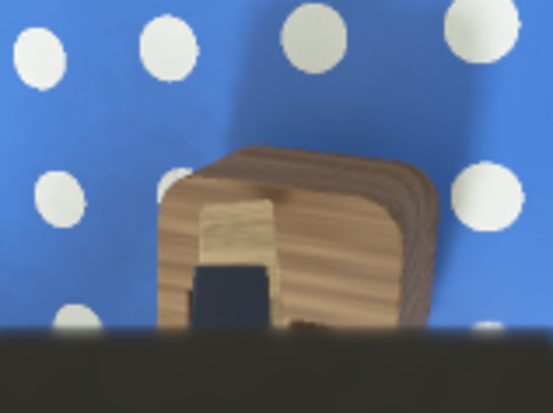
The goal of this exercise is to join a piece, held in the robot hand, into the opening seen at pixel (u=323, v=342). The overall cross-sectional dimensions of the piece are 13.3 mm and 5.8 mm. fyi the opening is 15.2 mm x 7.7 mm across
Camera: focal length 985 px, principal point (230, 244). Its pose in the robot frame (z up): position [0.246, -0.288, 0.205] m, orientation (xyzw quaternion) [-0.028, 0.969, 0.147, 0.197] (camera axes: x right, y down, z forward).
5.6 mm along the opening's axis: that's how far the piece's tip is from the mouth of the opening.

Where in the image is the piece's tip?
(238, 215)
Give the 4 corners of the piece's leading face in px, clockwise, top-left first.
(202, 204), (272, 199), (274, 227), (204, 232)
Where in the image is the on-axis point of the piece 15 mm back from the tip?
(238, 248)
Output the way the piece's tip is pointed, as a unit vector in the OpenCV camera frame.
[0.00, -0.41, 0.91]
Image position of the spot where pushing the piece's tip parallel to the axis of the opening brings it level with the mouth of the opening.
(249, 208)
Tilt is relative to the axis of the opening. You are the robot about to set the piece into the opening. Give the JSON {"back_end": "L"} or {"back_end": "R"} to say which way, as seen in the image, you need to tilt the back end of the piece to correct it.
{"back_end": "L"}
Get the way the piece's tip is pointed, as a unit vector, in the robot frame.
[0.39, -0.12, -0.91]
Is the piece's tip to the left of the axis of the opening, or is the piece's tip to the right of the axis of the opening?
Left
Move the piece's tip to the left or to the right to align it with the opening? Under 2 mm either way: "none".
Right
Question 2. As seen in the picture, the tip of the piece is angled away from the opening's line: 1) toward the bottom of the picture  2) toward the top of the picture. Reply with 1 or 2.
2
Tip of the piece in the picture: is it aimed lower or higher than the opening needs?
higher
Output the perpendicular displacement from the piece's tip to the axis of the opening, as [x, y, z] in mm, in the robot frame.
[-15.9, 25.8, 0.0]
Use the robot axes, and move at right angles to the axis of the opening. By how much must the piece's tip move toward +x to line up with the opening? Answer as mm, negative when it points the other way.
-16
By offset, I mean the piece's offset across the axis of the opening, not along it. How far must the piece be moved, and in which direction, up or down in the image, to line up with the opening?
26 mm down
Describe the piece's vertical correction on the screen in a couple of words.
Move it down
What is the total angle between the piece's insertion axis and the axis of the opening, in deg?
24°
